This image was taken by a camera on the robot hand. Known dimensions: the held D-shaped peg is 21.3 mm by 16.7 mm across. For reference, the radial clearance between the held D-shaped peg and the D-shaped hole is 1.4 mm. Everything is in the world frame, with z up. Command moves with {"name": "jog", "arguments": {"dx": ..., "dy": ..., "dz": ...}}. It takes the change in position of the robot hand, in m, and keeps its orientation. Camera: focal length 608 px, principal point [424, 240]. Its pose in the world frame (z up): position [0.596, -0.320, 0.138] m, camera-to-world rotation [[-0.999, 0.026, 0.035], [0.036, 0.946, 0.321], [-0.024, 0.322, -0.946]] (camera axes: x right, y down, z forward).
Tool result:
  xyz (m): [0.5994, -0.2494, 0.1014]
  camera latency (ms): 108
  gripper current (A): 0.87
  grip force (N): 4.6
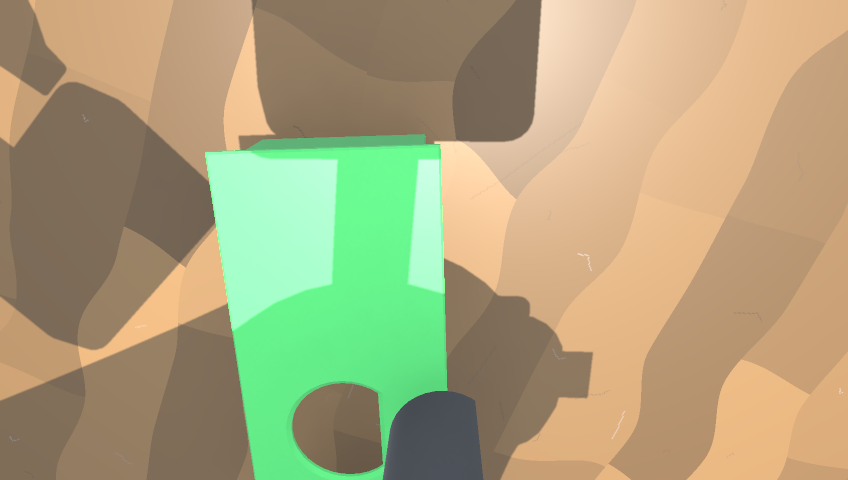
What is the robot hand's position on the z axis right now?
0.1014
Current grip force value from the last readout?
4.6 N
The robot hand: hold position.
{"name": "jog", "arguments": {"dx": 0.0000, "dy": 0.0000, "dz": 0.0000}}
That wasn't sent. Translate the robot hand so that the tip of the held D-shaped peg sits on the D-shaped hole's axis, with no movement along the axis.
{"name": "jog", "arguments": {"dx": 0.0212, "dy": 0.0053, "dz": 0.0000}}
